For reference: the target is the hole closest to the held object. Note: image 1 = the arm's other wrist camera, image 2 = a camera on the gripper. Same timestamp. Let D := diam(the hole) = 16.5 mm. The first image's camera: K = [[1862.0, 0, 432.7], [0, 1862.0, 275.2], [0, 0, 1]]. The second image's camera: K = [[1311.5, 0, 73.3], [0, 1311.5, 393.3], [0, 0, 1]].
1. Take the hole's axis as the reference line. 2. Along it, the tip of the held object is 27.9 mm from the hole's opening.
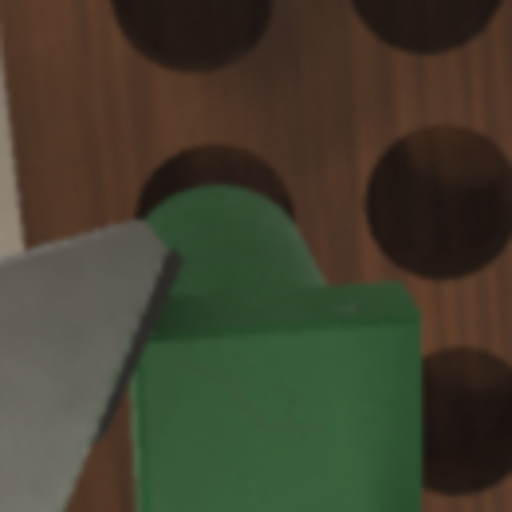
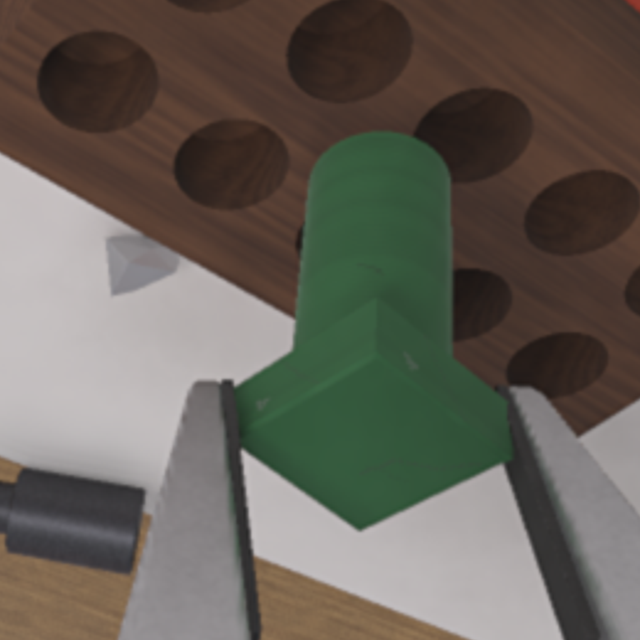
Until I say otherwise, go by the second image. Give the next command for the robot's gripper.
Swing the held object's back end 9 degrees to the right and 3 degrees further from the camera, pivoting on its leading end. Then slide it straight in.
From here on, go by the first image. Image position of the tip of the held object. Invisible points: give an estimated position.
(216, 274)
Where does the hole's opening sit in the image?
(215, 223)
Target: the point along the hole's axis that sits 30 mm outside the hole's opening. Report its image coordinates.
(216, 278)
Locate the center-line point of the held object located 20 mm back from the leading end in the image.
(245, 354)
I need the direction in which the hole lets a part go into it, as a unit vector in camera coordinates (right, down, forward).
[-0.12, -0.19, 0.98]
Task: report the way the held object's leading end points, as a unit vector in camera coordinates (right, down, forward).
[-0.22, -0.31, 0.92]
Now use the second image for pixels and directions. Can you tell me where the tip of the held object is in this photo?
(378, 188)
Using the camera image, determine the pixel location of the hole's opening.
(349, 51)
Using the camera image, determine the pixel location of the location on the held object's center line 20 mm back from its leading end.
(373, 306)
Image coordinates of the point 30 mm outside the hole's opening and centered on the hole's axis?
(381, 200)
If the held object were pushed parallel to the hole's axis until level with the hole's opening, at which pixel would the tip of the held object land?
(349, 51)
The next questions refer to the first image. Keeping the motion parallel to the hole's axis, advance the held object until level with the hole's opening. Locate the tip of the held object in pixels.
(215, 223)
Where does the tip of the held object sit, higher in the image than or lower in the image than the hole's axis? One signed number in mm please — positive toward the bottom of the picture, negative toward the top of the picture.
0.0
